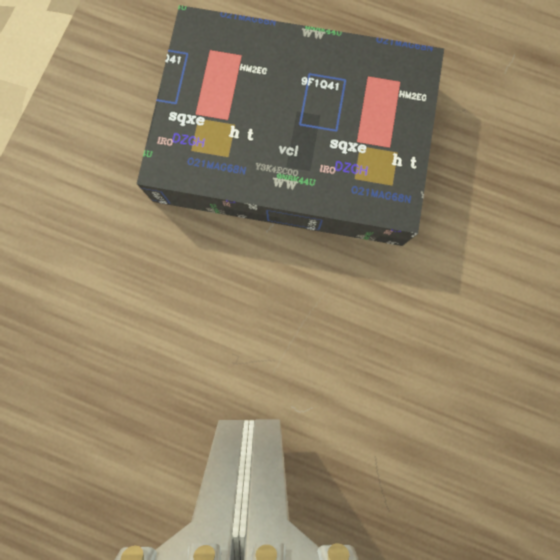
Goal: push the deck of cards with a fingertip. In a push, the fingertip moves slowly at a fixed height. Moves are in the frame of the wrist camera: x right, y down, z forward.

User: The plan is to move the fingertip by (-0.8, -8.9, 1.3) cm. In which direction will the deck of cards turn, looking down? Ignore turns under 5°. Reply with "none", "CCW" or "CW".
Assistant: CW
